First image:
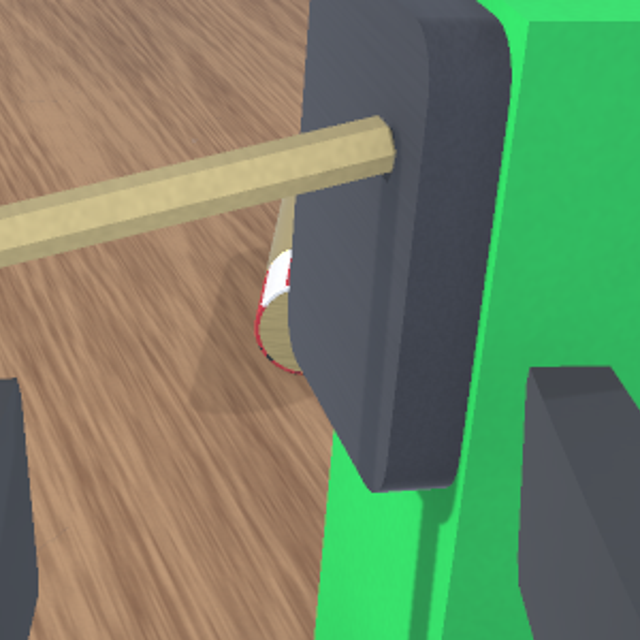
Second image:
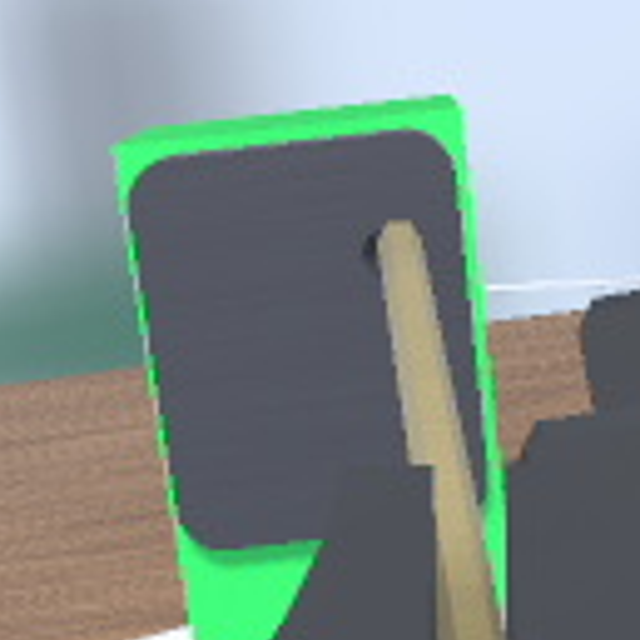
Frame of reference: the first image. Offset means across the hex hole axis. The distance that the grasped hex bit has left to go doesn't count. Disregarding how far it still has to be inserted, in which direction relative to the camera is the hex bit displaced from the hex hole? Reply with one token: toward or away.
toward

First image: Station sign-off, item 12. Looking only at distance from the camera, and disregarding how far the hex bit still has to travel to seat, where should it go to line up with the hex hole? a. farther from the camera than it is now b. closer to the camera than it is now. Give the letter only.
a

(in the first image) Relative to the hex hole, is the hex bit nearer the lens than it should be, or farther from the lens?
Nearer

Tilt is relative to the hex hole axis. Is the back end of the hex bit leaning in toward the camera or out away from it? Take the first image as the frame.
away

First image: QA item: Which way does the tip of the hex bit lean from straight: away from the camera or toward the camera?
The tip leans 3° toward the camera.

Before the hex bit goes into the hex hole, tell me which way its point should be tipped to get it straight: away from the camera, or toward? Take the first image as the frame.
Away

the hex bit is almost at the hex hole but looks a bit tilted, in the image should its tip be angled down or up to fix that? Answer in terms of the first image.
its tip should be angled down.

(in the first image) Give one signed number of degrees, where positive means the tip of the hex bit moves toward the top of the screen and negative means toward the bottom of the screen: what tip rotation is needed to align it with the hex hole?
-12

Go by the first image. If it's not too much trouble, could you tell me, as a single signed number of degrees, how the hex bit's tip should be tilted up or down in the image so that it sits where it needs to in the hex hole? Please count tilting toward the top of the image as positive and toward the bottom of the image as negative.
-12°

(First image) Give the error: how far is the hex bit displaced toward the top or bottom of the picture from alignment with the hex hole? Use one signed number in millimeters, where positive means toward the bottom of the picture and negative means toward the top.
-1 mm

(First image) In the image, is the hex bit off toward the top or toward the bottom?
Top

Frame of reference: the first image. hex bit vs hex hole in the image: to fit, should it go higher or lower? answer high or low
low
